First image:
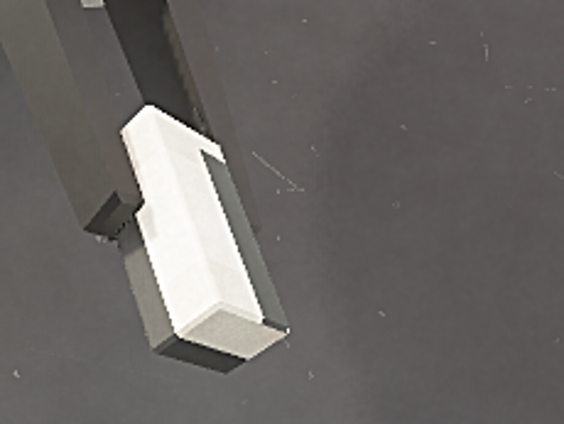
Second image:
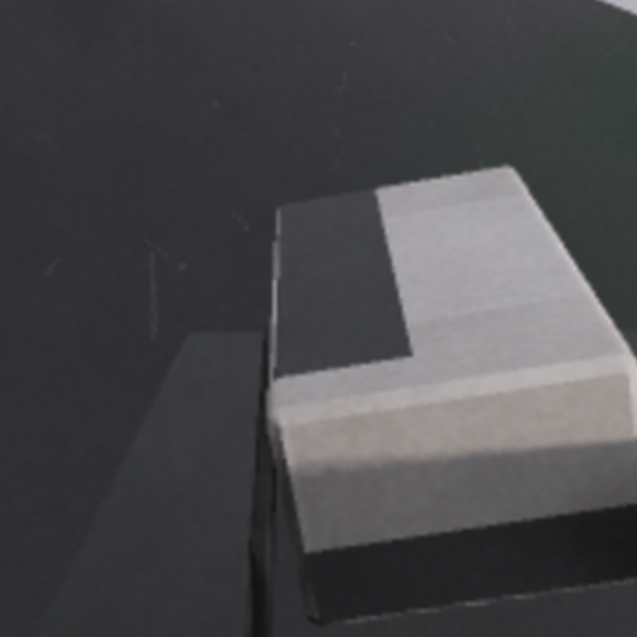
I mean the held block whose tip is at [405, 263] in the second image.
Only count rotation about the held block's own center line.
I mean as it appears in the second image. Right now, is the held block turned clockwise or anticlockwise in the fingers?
Anticlockwise
